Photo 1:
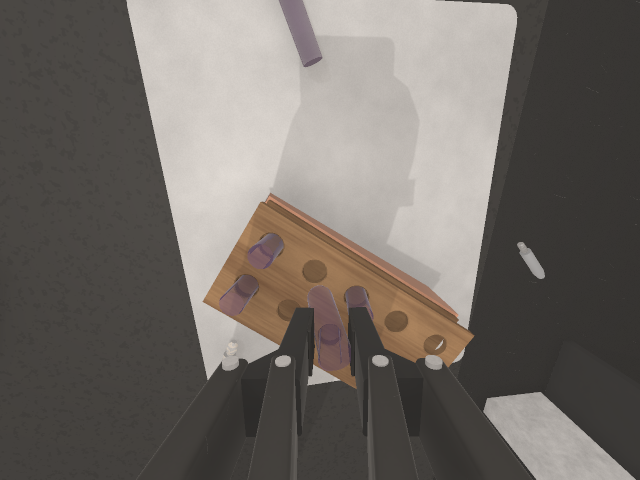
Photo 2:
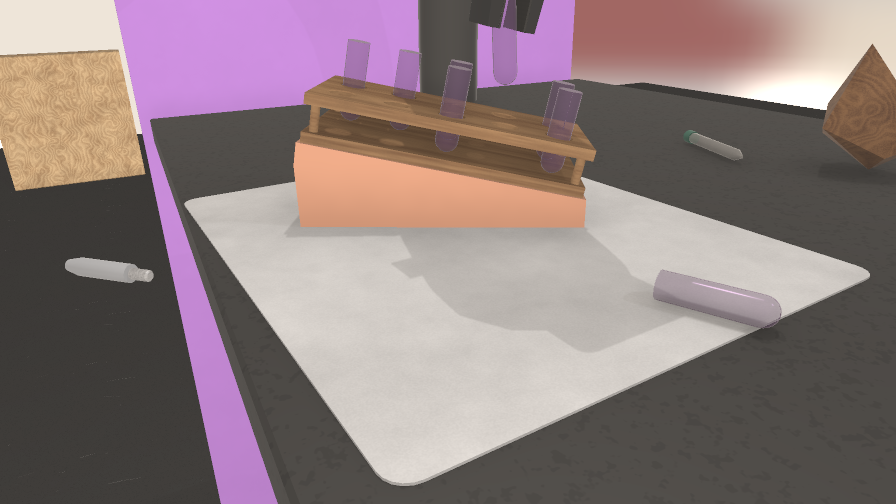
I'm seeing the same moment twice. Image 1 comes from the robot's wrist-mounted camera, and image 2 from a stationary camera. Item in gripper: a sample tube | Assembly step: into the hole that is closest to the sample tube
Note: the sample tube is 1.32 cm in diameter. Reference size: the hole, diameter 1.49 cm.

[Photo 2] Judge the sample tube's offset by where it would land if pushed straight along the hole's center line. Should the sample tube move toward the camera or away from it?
toward
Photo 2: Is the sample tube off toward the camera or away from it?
away
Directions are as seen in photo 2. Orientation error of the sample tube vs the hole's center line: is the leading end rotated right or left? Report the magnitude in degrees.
Right, 14°
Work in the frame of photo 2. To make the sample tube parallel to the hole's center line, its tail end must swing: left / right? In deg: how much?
Right, 14°
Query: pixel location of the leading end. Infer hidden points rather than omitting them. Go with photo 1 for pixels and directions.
[318, 291]
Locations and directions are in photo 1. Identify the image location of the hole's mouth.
[314, 272]
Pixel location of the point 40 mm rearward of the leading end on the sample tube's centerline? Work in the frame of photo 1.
[332, 344]
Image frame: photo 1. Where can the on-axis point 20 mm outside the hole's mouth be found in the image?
[312, 283]
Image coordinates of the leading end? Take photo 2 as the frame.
[505, 84]
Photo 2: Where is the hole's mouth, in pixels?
[505, 125]
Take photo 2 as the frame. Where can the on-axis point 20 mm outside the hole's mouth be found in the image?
[513, 90]
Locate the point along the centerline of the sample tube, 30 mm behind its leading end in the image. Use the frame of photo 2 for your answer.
[504, 26]
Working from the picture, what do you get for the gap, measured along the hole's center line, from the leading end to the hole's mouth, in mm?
22 mm
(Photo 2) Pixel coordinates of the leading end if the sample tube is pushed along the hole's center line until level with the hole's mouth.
[496, 123]
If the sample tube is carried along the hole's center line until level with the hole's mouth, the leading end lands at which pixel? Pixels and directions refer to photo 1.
[319, 278]
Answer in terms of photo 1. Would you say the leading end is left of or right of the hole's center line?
Right
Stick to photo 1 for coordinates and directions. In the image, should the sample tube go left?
Yes
